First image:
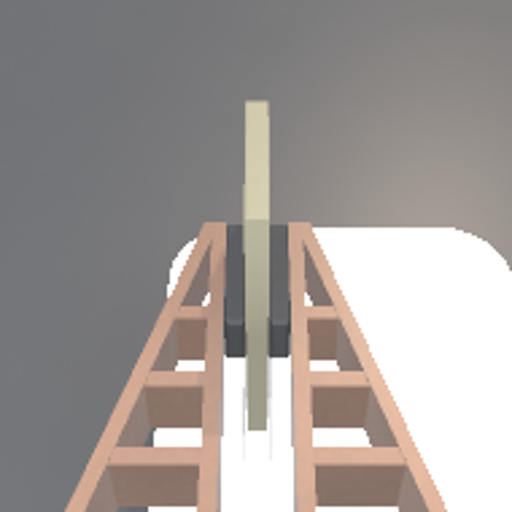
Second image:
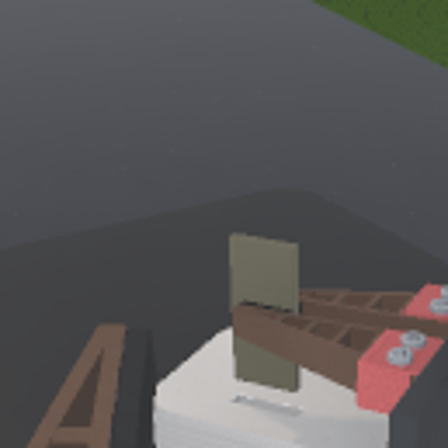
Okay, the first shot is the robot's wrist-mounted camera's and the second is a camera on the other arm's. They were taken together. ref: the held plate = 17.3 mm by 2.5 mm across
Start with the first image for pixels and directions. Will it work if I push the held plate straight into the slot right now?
Yes. It's lined up and straight, so slide it straight in.
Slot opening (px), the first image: (257, 396)
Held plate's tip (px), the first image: (257, 371)
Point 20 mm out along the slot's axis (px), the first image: (257, 308)
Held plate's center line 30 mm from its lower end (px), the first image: (257, 217)
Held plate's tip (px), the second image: (266, 384)
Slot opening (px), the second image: (267, 405)
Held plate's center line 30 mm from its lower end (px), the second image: (264, 275)
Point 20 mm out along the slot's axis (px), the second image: (265, 335)
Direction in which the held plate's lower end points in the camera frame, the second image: [0.01, 0.92, 0.39]
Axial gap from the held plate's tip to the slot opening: 6.2 mm
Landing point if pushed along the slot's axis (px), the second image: (267, 405)
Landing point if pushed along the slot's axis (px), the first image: (257, 396)
